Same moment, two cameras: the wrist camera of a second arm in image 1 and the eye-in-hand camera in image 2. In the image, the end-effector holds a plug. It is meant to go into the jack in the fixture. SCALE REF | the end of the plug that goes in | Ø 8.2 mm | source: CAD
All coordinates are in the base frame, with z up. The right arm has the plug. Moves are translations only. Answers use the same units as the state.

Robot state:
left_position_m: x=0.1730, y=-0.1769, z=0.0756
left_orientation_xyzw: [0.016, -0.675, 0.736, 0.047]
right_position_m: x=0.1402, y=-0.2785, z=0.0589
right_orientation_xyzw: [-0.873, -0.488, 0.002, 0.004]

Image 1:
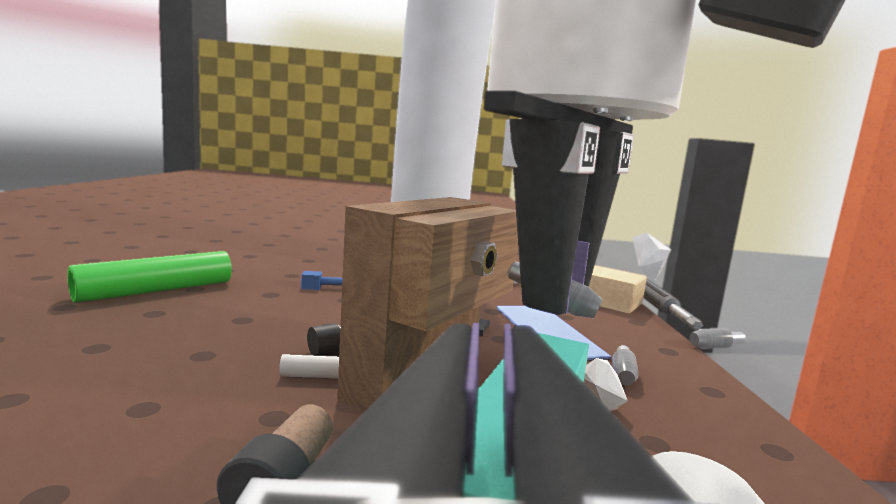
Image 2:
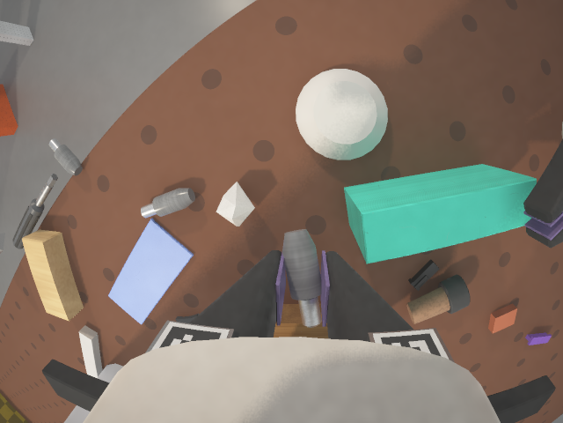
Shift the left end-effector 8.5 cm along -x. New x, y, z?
x=0.0880, y=-0.1769, z=0.0756

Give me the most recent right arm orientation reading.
[-0.873, -0.488, 0.002, 0.004]
